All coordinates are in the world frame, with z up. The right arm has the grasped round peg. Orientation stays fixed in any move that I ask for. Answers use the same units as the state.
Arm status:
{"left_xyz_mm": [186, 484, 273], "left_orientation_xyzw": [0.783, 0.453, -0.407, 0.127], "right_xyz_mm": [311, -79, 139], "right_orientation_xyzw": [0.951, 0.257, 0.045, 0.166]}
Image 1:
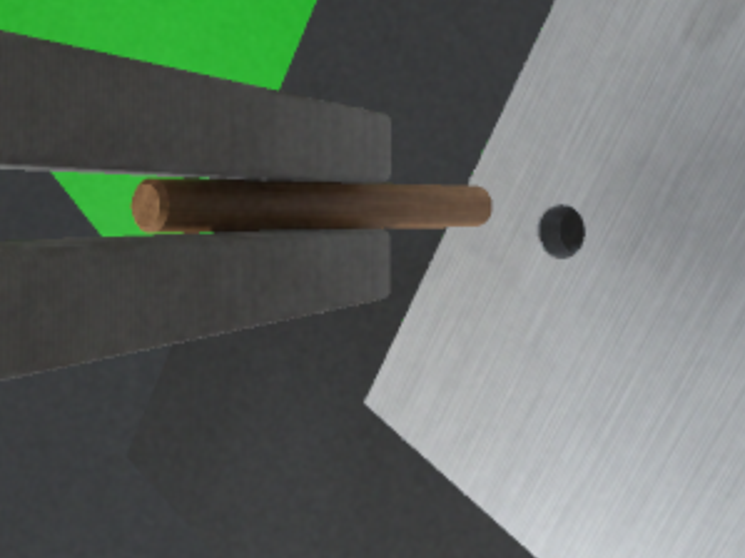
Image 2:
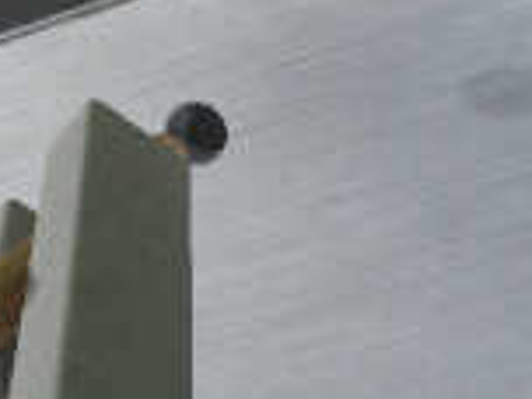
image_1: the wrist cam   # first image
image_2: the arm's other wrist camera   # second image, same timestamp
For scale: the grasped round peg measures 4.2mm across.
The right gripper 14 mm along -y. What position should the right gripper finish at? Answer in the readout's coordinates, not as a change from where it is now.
[311, -93, 139]
